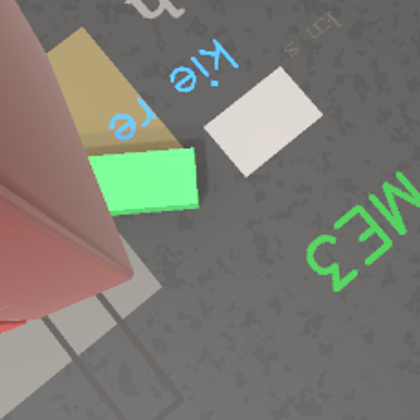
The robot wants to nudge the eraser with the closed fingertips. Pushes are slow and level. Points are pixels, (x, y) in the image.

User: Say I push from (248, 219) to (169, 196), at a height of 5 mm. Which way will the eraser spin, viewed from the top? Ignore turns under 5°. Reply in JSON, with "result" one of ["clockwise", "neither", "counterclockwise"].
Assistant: {"result": "neither"}
